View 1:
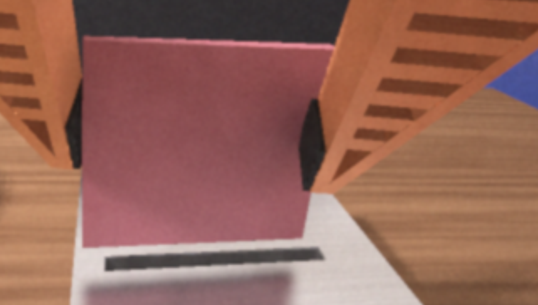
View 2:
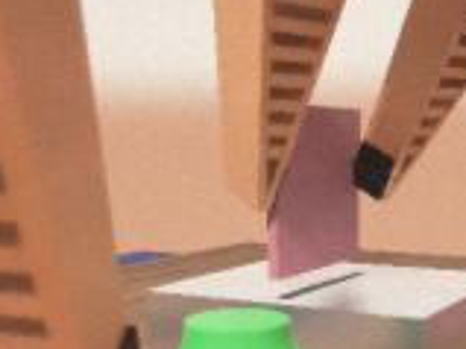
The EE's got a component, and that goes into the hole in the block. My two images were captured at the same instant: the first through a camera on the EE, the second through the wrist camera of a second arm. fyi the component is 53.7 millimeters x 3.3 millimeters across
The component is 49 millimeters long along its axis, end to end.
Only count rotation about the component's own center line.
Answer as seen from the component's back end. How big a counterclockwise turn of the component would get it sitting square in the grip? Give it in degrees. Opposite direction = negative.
-13

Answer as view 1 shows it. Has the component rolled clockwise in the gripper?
no

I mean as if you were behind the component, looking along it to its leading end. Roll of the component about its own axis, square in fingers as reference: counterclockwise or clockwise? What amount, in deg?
13 degrees counterclockwise
